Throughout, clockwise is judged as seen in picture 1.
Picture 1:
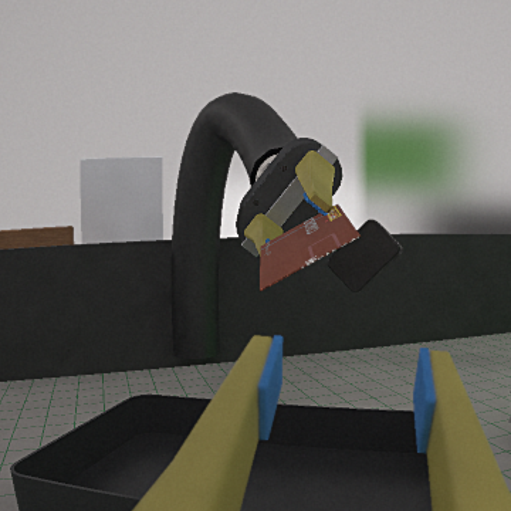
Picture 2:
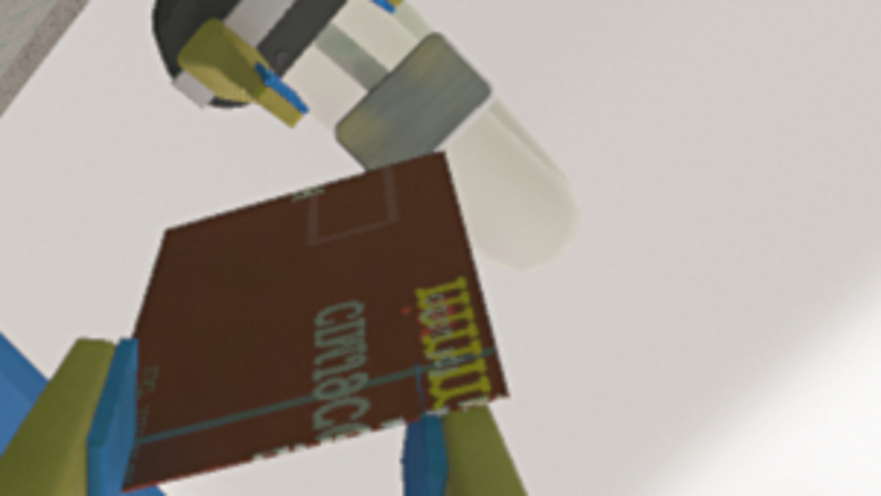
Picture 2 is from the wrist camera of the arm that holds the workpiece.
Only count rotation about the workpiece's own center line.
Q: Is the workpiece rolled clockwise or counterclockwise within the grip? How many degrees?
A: clockwise, 22.1°
